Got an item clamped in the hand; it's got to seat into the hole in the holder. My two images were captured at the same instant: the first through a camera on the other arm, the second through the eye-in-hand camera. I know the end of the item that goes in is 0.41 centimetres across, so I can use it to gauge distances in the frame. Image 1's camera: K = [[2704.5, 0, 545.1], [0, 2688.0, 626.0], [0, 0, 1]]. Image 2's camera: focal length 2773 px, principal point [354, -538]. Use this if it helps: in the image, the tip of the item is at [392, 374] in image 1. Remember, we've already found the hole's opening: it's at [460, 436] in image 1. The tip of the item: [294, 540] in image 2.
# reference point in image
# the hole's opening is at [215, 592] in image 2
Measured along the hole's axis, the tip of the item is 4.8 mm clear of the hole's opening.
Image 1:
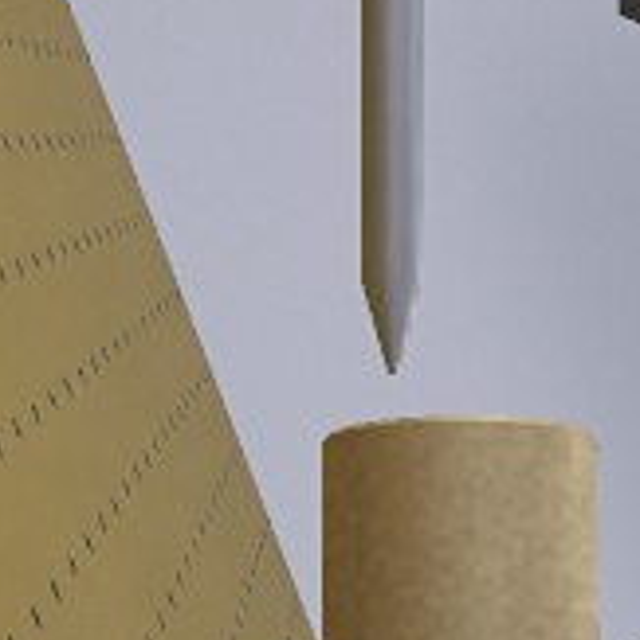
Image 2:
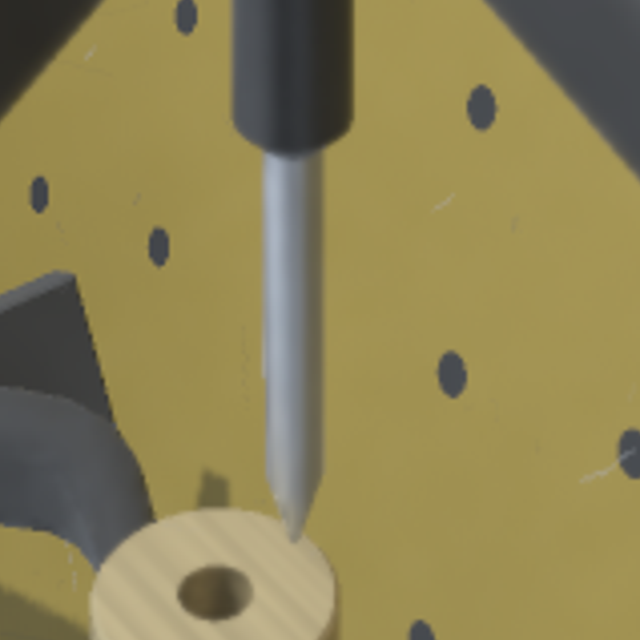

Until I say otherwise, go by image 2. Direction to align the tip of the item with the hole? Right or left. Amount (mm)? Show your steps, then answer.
Tip at [294, 540], hole at [215, 592]
Gap along the axis ≈ 4.8 mm
Pushed straight in, it lands at [295, 594]
Its miss has a component of 79.5 px right
Scale that way ≈ 13.95 px/mm
Offset = 79.5 / 13.95 = 5.7 mm
So: left, 5.7 mm
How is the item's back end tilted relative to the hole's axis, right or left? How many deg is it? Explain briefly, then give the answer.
Tip at [294, 540]
30 mm back along its center line: [293, 184]
If it were straight, that would be at [293, 184]
The difference has a component of 0.0 px right
At about 14.86 px/mm, that's 0.0 / 14.86 = 0.0 mm
Its back end leans asin(0.0 / 30) = 0° that way
So: 0°
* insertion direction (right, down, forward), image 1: [0.01, 1.00, -0.08]
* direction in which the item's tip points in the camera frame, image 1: [0.01, 1.00, -0.08]
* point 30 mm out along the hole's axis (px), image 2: [209, 243]
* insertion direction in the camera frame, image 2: [0.00, 0.94, 0.35]
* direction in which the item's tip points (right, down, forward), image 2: [0.00, 0.94, 0.35]
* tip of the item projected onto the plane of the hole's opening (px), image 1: [393, 445]
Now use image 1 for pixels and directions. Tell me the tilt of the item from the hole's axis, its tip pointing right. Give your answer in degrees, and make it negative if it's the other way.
0
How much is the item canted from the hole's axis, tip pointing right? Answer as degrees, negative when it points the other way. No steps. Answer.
0
